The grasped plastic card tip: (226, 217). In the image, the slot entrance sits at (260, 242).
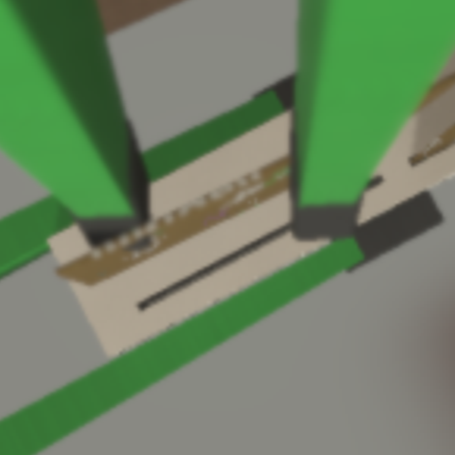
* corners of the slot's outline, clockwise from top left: (137, 302), (378, 174), (383, 182), (142, 311)
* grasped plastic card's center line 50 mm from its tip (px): (244, 194)
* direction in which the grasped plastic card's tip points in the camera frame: [-0.04, 0.06, 1.00]
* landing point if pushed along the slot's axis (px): (227, 226)
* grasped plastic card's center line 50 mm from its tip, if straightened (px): (223, 195)
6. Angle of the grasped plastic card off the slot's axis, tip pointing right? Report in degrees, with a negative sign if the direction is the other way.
-3
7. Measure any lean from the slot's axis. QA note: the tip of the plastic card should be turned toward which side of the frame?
Right
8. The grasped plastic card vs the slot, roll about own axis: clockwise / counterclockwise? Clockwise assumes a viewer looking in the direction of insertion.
clockwise
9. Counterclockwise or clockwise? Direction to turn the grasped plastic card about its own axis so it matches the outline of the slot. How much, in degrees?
counterclockwise, 2°
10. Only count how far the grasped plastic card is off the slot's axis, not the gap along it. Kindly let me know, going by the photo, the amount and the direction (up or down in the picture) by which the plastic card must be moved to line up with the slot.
Down, 3 mm
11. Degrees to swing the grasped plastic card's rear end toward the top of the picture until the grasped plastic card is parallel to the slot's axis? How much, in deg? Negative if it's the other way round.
0
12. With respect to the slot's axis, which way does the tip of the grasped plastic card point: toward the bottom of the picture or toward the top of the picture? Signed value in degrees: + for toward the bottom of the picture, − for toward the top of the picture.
0
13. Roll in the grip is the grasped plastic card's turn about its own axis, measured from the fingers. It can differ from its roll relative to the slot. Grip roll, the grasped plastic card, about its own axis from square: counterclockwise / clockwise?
counterclockwise
